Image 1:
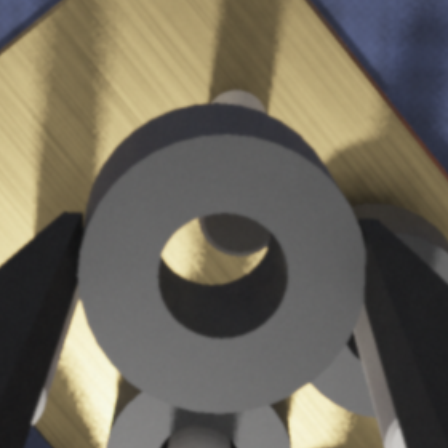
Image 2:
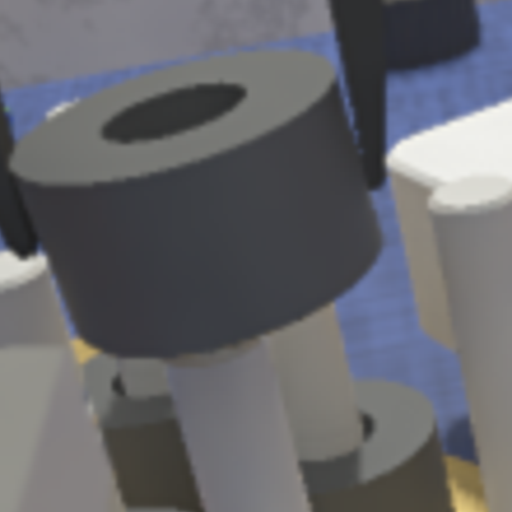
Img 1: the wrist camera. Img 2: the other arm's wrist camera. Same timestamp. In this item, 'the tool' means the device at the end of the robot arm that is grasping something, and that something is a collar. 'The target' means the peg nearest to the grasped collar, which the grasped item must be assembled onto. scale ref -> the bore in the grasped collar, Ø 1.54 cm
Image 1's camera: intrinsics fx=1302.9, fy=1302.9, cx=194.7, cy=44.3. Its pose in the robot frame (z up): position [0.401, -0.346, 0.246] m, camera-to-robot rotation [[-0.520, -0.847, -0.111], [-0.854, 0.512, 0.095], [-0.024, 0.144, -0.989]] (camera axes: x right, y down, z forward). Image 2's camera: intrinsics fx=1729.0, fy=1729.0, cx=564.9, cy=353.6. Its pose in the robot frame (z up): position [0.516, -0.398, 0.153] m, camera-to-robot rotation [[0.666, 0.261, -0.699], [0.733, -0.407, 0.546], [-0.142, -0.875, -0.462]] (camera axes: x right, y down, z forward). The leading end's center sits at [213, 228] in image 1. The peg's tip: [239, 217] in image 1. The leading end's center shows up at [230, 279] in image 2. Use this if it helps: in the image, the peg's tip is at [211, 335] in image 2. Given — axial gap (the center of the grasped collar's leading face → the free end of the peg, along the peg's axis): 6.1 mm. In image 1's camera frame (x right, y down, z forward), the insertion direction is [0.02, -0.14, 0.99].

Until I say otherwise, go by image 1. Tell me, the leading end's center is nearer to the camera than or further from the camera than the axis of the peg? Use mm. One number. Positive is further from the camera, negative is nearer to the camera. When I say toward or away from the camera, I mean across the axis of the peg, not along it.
-0.3
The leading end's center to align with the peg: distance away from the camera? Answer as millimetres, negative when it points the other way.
0.3
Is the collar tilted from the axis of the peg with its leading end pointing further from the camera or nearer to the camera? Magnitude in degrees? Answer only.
0°
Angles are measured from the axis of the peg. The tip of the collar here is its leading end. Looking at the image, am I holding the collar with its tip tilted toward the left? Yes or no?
Yes
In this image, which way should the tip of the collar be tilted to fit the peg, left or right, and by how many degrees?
Right, 4 degrees
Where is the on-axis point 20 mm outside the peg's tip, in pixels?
[241, 263]
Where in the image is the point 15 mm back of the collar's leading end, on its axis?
[220, 264]
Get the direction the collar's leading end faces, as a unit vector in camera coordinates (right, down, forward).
[-0.05, -0.15, 0.99]
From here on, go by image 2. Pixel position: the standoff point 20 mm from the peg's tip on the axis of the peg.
[165, 166]
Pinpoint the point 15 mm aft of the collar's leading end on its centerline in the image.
[187, 152]
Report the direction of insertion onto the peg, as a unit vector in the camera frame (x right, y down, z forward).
[0.14, 0.88, 0.46]
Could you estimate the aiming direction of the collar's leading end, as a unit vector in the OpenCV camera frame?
[0.21, 0.86, 0.46]
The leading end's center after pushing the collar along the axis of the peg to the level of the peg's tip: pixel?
[243, 329]
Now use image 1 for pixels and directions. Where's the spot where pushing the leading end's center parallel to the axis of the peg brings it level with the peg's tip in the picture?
[213, 215]
